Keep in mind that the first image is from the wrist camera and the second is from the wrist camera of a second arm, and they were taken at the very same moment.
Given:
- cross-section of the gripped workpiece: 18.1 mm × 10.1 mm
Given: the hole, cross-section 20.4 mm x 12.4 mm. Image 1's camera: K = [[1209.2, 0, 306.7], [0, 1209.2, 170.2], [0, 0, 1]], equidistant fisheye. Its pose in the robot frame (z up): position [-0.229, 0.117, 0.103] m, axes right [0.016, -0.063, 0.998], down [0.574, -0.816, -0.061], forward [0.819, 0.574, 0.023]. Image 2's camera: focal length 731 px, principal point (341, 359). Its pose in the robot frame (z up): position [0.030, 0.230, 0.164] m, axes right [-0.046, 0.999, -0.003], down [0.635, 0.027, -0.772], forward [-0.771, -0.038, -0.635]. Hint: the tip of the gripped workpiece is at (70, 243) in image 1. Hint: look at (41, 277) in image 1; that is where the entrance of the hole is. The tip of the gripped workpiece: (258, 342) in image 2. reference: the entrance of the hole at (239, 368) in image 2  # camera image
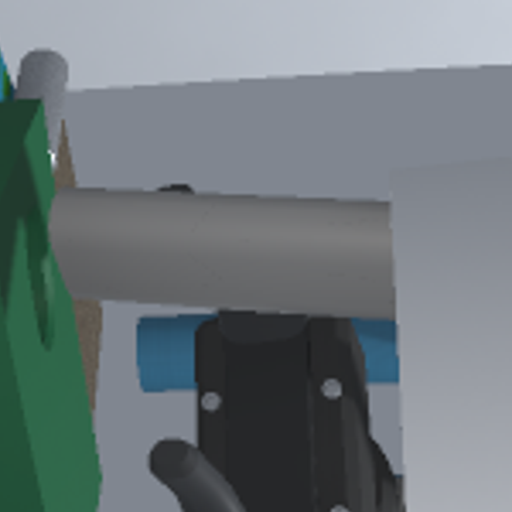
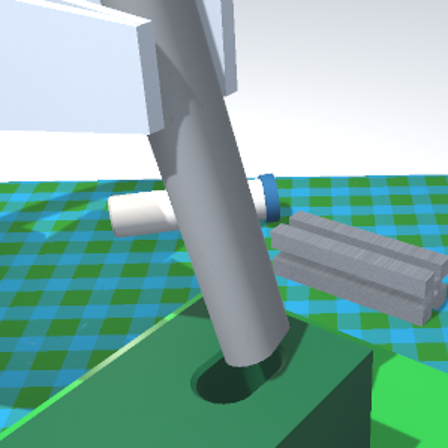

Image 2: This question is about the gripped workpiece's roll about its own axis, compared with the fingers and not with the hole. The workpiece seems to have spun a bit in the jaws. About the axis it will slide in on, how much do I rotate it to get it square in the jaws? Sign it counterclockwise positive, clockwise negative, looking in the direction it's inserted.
-9°

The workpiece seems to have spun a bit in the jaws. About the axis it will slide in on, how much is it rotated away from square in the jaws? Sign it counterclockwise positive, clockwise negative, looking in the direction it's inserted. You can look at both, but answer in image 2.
9°

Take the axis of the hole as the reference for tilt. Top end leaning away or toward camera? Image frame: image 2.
away

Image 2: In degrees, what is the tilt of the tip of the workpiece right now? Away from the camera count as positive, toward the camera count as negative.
-11°

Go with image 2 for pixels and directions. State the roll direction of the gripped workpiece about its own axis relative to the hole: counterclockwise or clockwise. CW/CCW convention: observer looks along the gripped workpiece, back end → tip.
counterclockwise

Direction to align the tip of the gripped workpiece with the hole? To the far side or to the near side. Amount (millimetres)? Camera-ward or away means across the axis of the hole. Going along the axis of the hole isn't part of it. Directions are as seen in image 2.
2.0 mm to the near side

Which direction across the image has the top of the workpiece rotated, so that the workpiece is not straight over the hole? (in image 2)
Left

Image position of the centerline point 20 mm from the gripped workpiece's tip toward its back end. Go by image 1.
(204, 251)

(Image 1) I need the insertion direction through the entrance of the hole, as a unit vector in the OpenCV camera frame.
[-1.00, 0.06, -0.02]

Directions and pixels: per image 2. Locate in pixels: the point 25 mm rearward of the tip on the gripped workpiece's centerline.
(221, 226)

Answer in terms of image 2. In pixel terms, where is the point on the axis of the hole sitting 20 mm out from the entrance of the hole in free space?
(229, 285)

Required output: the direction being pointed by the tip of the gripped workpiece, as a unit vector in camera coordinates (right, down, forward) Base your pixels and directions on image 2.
[0.22, 0.84, 0.49]

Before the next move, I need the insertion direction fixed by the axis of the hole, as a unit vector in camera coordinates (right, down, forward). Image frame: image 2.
[0.00, 0.77, 0.64]

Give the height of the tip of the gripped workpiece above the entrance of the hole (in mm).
4.7

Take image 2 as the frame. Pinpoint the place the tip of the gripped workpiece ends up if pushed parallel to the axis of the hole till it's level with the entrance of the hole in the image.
(259, 360)

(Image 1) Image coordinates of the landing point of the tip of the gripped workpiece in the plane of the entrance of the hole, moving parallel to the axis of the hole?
(38, 245)

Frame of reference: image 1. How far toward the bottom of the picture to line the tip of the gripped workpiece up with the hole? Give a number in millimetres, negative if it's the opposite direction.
4.7
